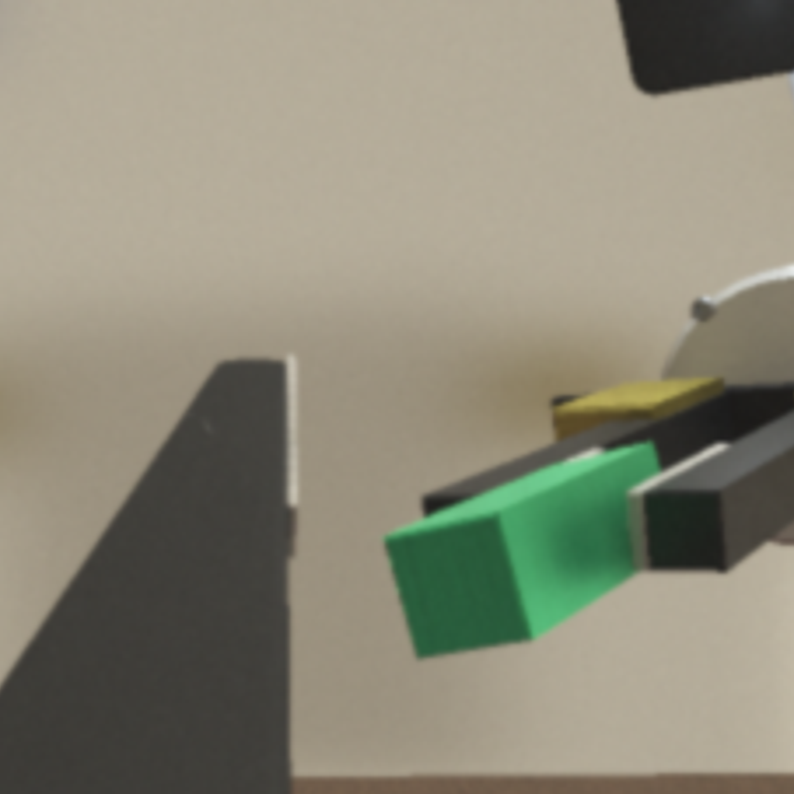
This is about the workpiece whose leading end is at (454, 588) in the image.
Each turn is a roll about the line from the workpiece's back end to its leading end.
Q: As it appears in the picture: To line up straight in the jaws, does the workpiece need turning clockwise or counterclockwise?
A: clockwise
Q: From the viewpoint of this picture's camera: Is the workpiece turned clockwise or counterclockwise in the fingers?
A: counterclockwise
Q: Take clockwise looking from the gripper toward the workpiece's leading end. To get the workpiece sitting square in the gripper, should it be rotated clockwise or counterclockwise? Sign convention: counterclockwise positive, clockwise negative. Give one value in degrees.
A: 11
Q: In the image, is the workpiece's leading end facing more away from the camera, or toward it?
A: toward
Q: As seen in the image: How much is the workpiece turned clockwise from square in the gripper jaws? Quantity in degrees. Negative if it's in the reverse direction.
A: -11
